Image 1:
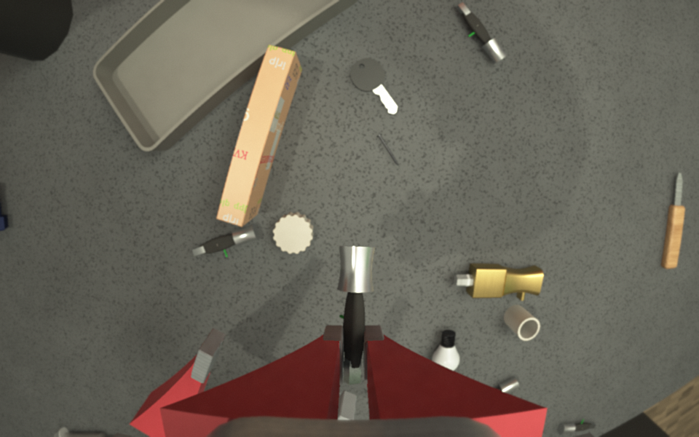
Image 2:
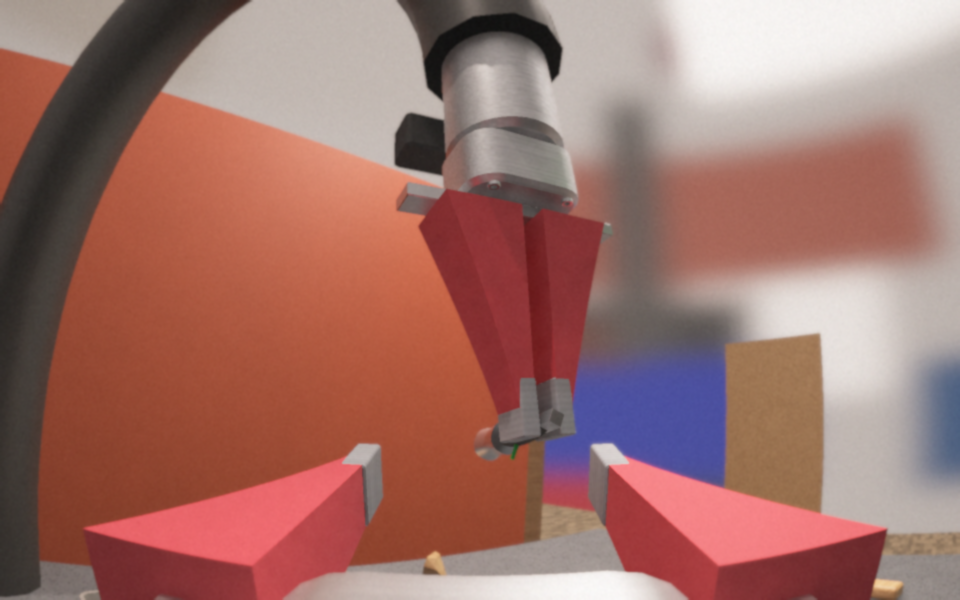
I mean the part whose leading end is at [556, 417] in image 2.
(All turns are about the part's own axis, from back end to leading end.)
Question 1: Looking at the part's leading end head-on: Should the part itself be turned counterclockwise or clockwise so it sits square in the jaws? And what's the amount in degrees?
counterclockwise, 27.6 degrees
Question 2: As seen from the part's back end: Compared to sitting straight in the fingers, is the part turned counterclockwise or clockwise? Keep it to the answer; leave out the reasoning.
counterclockwise
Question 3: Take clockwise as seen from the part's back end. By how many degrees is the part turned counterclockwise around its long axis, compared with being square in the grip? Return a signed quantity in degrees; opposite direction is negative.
+27.6
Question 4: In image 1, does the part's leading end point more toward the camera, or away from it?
away
